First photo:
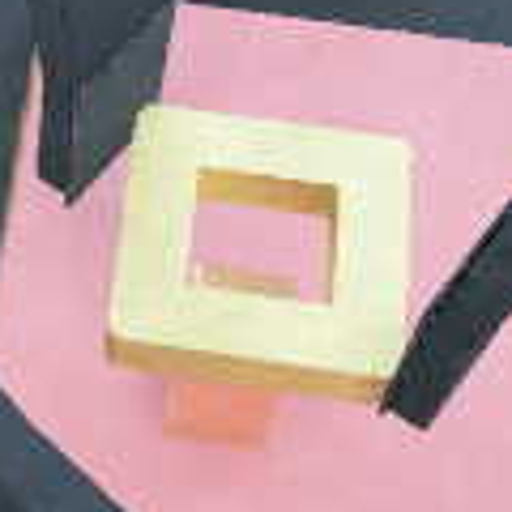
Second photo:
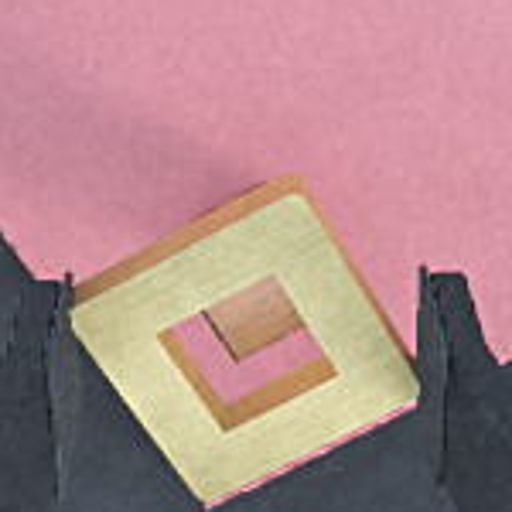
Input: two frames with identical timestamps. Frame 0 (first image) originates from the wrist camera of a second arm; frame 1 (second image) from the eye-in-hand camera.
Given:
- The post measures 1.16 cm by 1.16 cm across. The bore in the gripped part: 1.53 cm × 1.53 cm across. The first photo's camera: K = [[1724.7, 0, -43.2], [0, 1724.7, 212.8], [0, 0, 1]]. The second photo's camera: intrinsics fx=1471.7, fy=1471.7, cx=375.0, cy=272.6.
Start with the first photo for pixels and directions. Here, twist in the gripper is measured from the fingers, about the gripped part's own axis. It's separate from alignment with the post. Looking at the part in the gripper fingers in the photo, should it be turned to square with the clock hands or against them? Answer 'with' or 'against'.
with

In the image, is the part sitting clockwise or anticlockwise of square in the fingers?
anticlockwise

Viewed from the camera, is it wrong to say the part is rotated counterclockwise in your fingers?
No

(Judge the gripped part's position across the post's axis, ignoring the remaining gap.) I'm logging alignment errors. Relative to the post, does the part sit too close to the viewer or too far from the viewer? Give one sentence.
It sits too far from the viewer.

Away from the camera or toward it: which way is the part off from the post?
away
